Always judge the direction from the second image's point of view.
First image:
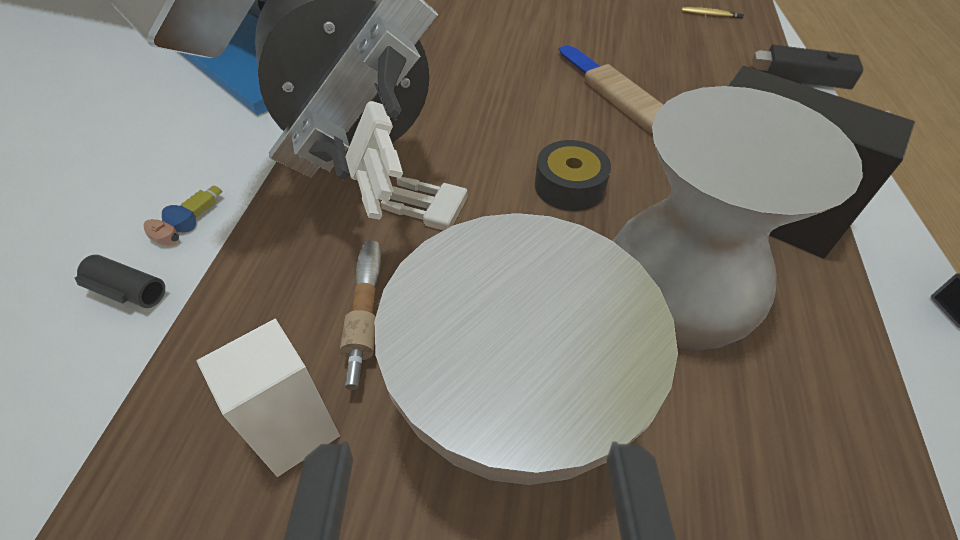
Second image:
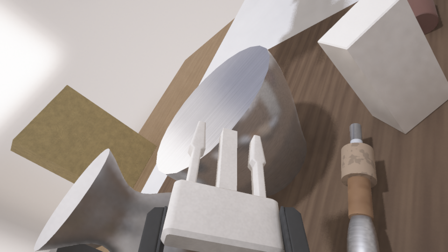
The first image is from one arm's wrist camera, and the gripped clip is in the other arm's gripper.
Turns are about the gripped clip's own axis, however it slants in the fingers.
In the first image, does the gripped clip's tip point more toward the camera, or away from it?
Toward
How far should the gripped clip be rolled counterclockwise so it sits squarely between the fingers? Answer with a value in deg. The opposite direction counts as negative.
16
